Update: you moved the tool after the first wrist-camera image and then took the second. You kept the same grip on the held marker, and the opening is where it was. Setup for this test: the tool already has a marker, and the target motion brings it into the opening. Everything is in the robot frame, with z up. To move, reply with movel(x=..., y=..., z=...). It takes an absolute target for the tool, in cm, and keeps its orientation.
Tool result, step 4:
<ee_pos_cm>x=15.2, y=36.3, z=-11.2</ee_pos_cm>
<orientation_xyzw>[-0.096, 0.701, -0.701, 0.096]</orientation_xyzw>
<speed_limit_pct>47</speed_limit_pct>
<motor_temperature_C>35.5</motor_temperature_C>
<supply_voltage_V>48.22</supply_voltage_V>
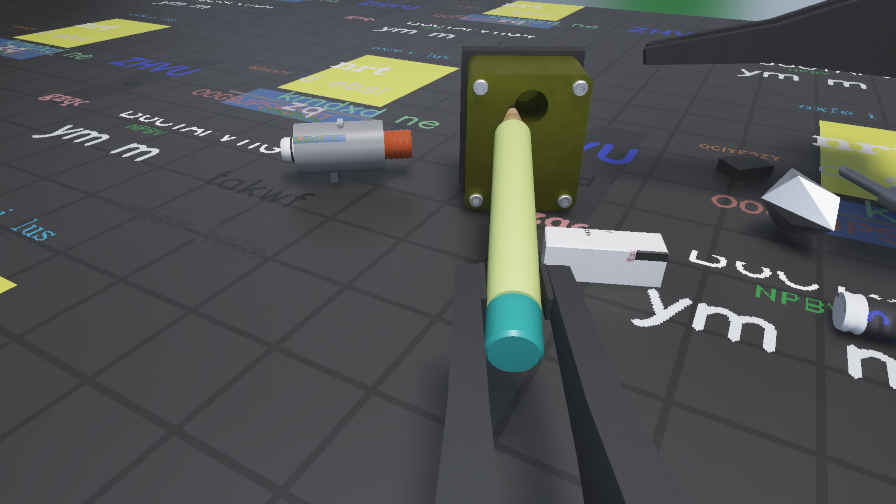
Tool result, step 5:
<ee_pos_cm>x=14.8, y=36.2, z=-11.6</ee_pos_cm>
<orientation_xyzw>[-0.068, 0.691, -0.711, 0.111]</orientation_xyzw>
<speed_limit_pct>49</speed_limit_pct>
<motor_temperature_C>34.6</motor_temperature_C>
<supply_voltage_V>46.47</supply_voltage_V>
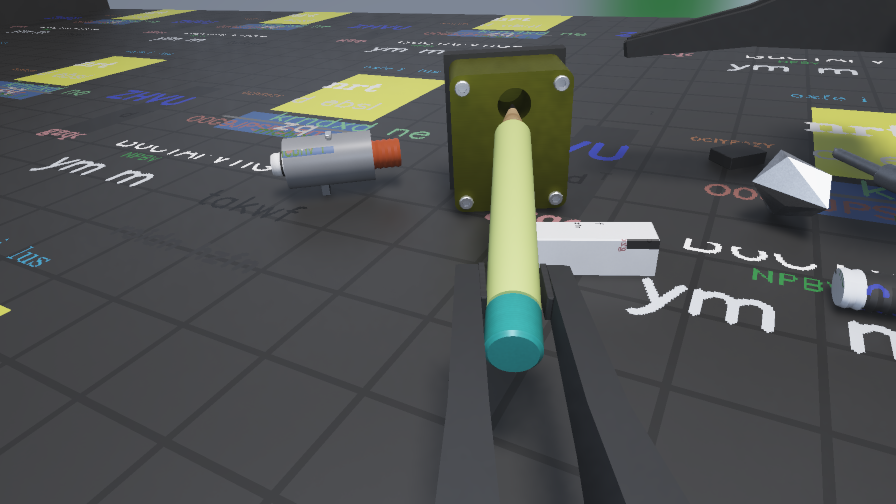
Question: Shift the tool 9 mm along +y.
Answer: movel(x=14.8, y=37.1, z=-11.6)
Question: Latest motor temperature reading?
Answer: 34.6 C
